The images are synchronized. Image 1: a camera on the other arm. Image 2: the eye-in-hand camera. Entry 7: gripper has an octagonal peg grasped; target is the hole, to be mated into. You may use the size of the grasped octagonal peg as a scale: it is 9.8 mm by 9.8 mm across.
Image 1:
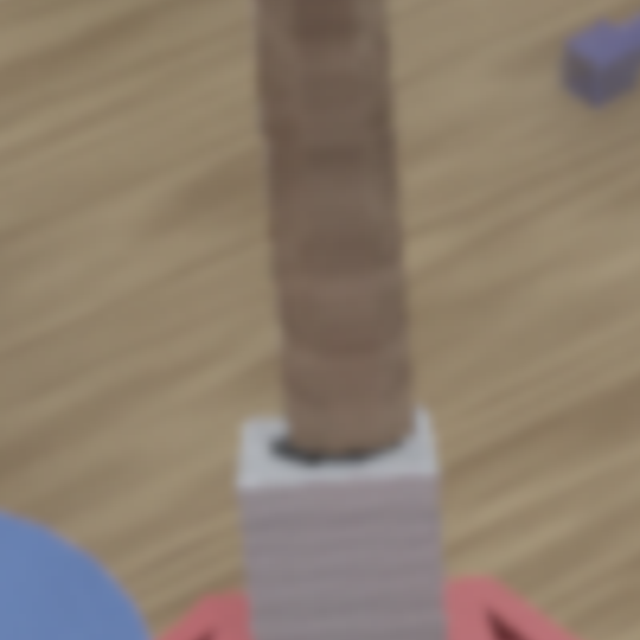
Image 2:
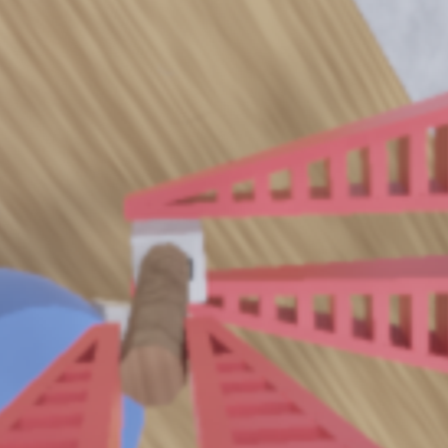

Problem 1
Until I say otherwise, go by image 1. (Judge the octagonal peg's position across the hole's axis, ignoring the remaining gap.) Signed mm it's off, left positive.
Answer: -1.2 mm
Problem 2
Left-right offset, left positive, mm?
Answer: -1.2 mm
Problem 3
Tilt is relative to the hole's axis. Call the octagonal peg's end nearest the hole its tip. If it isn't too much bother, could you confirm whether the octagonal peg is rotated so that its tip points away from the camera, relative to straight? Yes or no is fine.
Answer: No
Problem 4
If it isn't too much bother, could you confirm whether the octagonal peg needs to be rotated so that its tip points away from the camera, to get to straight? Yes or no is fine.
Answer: Yes
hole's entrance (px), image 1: (335,441)
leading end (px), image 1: (350,433)
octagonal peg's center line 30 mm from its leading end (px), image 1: (320,46)
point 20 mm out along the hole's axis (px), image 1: (316,189)
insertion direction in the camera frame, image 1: [0.09, 0.95, 0.29]
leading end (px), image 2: (165,265)
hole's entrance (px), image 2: (169,270)
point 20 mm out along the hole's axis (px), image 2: (169,301)
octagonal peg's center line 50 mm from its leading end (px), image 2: (153,359)
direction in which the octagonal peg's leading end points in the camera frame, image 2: [0.10, -0.23, 0.97]
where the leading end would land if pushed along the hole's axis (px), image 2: (165,265)
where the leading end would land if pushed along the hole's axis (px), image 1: (351,438)
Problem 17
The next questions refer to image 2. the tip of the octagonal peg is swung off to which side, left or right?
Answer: right
